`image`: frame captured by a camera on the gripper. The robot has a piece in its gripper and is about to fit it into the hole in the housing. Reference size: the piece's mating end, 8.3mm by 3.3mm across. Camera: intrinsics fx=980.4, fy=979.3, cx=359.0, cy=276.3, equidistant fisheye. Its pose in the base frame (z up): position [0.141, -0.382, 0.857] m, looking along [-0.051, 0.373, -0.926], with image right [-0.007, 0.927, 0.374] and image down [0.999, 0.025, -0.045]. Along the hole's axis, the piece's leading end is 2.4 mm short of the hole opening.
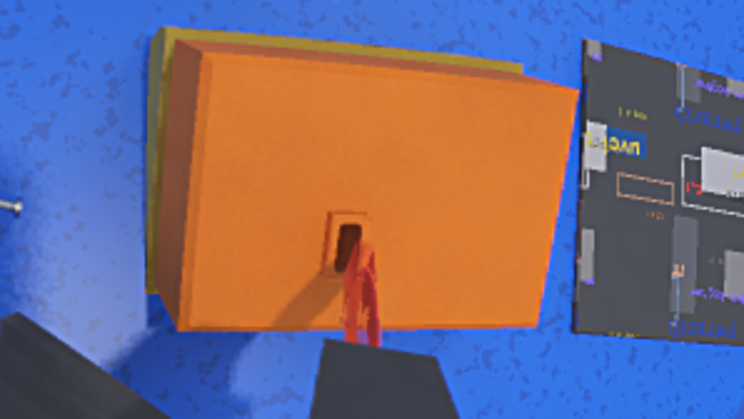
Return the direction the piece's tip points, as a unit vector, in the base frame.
[-0.48, 0.31, -0.82]
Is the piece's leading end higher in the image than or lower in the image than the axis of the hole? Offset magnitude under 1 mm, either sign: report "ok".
Lower
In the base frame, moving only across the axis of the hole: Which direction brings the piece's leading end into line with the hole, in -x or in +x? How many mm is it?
-x, 1.5 mm
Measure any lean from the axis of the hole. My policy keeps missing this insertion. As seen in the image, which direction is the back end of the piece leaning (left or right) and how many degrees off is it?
Left, 20 degrees
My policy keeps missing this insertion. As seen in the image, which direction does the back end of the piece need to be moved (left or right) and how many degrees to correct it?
Right, 20 degrees
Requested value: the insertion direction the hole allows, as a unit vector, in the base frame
[-0.36, -0.01, -0.93]
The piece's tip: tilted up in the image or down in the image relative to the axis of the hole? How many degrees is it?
Up, 6°
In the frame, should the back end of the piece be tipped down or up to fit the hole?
up
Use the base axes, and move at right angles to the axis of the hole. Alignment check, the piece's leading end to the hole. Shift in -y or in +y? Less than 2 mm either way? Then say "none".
none
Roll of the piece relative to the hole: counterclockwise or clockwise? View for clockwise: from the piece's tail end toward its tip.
Clockwise
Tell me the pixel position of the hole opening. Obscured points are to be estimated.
[348, 248]
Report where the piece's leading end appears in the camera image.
[358, 261]
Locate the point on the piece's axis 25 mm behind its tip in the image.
[360, 328]
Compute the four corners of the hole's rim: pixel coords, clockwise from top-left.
[339, 222], [363, 223], [356, 273], [333, 273]
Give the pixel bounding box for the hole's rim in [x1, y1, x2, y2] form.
[333, 222, 363, 273]
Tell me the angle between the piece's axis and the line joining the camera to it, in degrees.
25°
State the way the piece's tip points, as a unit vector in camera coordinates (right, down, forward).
[-0.02, -0.43, 0.90]
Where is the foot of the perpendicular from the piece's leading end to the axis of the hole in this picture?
[352, 252]
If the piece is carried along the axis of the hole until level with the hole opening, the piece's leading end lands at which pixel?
[354, 257]
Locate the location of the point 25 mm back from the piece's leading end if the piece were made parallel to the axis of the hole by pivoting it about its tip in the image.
[415, 309]
